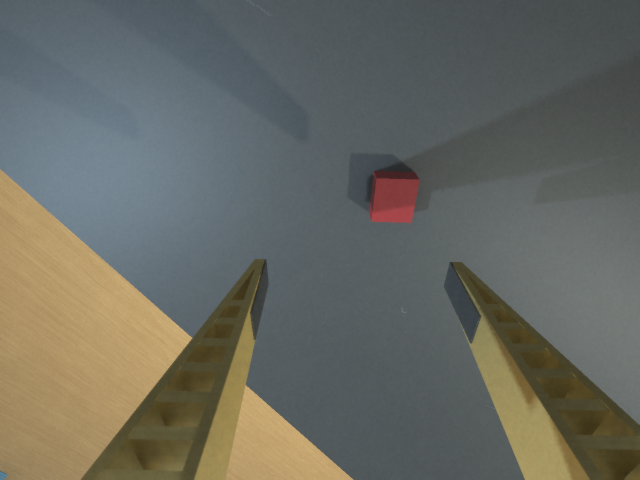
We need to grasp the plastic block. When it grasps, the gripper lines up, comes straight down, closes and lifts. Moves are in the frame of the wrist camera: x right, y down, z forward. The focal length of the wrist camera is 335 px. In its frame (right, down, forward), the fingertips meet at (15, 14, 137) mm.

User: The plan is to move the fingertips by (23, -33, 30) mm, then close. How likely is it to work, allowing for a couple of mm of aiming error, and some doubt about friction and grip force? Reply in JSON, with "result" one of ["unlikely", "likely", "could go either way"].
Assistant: {"result": "could go either way"}

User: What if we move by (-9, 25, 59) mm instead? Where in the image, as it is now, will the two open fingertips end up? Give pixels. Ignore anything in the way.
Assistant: (267, 304) and (392, 306)

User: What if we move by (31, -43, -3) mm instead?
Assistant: (344, 165) and (528, 167)

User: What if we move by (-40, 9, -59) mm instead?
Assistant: (57, 332) and (367, 337)

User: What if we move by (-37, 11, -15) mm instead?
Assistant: (160, 306) and (359, 309)

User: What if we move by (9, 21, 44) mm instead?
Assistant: (297, 302) and (432, 304)

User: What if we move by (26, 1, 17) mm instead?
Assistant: (329, 270) and (488, 273)

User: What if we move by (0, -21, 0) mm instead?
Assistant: (267, 220) and (446, 222)
